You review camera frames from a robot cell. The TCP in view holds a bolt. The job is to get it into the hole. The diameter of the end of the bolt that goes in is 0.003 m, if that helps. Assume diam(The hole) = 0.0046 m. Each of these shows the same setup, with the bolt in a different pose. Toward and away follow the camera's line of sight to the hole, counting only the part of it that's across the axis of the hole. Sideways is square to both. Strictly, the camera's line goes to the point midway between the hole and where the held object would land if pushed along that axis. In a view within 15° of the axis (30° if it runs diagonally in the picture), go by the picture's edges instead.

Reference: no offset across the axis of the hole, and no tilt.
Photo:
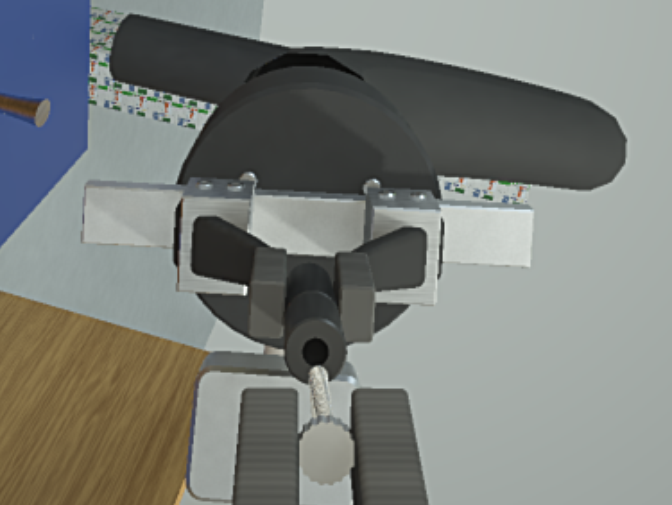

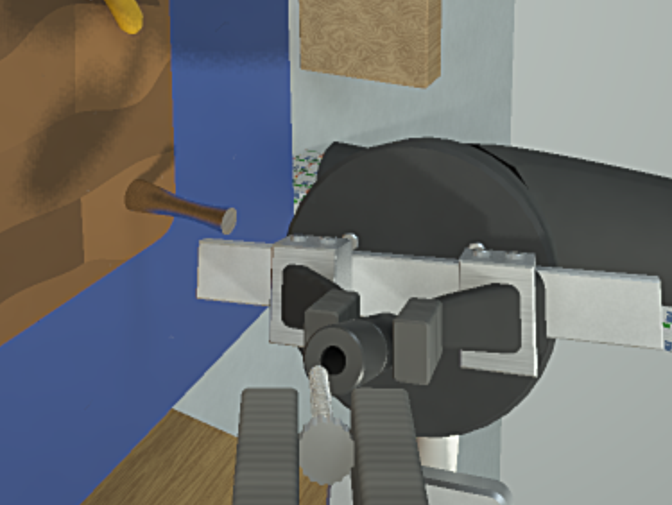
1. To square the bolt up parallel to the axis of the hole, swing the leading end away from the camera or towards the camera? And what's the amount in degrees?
13° towards
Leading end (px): (318, 375)
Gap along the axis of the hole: 11 mm

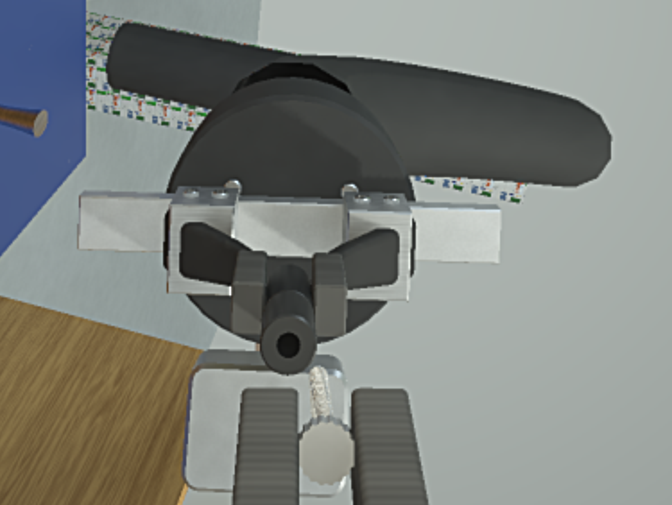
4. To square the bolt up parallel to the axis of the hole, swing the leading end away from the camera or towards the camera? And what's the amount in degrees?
0°
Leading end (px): (318, 375)
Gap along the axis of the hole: 26 mm

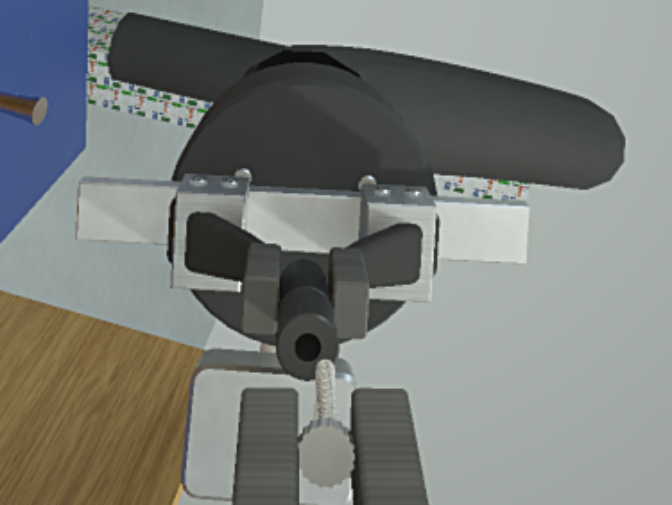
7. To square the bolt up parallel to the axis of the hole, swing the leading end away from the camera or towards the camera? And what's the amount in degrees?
3° away
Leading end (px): (325, 368)
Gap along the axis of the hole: 11 mm

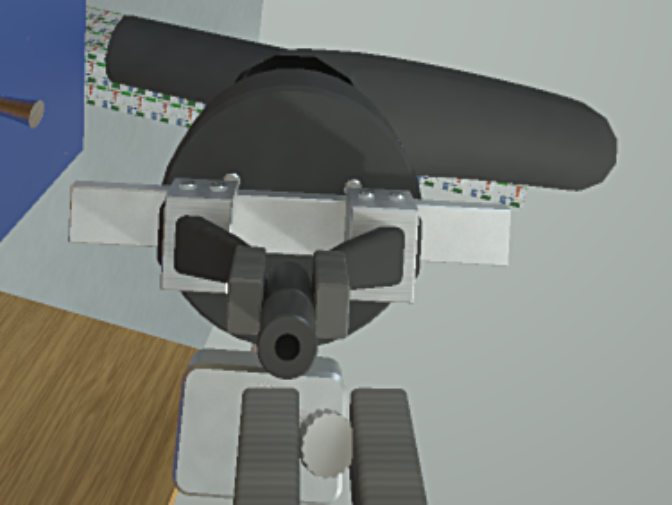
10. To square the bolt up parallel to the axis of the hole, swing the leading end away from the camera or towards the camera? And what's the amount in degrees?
7° towards
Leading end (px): (264, 392)
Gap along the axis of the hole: 17 mm

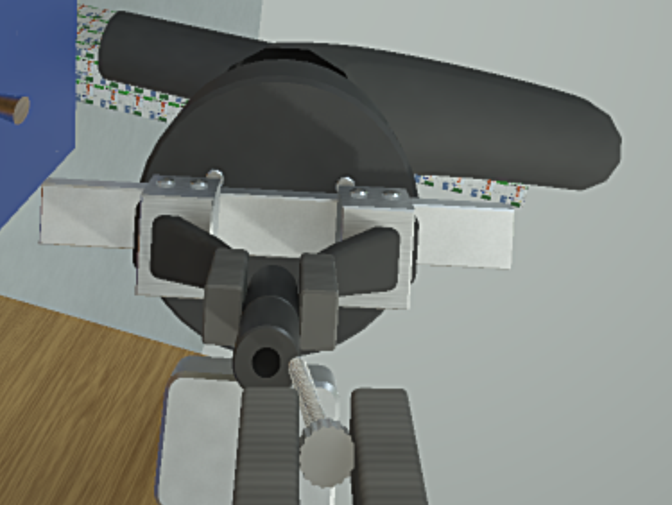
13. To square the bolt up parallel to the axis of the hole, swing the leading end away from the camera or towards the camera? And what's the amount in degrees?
4° away
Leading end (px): (297, 366)
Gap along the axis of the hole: 1 mm
